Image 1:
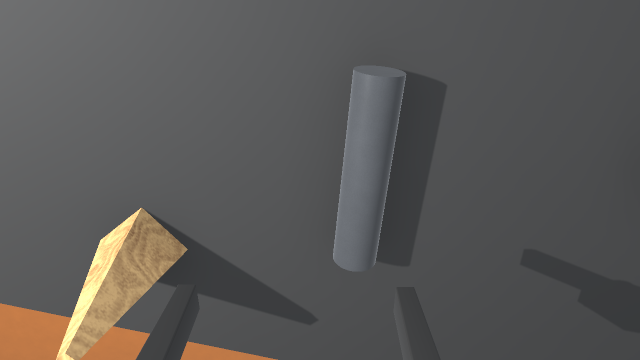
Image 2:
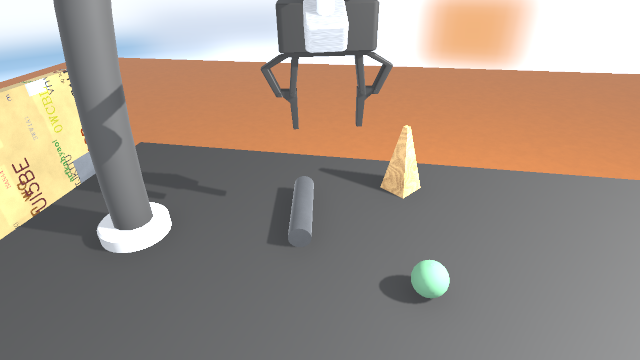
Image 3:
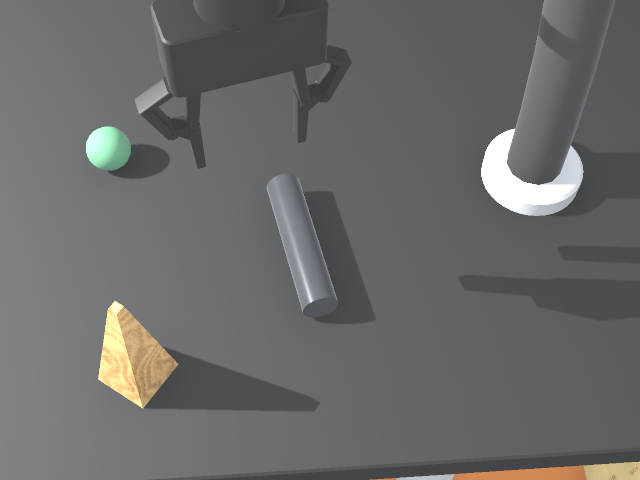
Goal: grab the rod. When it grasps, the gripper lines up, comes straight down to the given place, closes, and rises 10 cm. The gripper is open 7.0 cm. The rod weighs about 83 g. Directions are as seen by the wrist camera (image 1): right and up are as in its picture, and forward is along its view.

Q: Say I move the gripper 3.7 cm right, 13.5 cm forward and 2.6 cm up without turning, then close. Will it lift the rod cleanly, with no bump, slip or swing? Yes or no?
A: Yes
